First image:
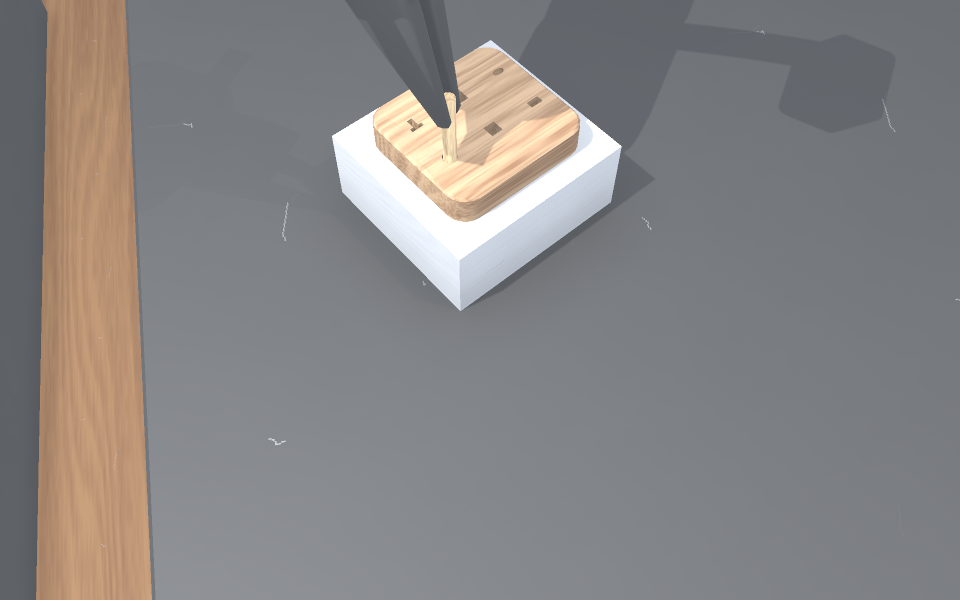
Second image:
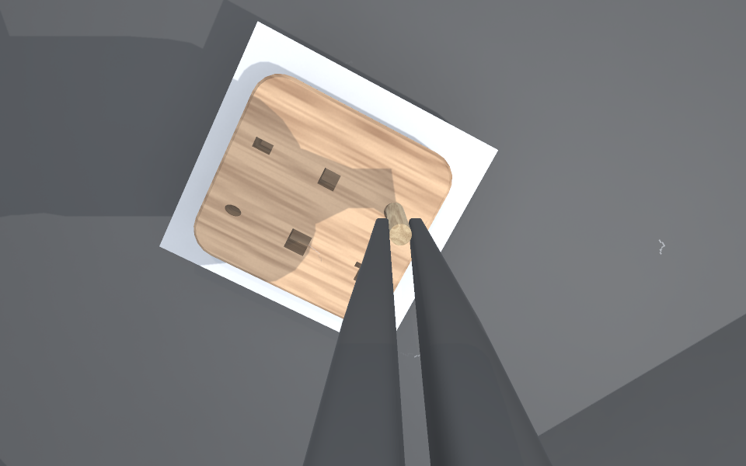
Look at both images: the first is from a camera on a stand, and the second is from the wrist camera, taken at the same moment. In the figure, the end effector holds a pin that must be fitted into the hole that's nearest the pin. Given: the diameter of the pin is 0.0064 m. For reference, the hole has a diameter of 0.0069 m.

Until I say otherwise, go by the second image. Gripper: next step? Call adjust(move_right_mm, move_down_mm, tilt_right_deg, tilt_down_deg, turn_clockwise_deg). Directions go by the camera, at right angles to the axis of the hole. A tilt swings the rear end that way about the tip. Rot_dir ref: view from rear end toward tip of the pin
adjust(-0.6, 0.4, 0, 0, 0)
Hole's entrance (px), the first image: [449, 156]
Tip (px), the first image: [450, 157]
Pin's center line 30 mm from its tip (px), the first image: [448, 110]
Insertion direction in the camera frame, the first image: [0.00, 0.54, 0.84]
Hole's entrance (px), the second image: [393, 212]
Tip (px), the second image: [395, 211]
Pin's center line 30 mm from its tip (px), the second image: [399, 229]
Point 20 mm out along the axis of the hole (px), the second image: [395, 223]
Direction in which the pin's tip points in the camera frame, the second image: [0.00, -0.22, 0.98]
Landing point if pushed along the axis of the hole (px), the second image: [395, 211]
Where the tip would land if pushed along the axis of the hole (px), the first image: [450, 158]
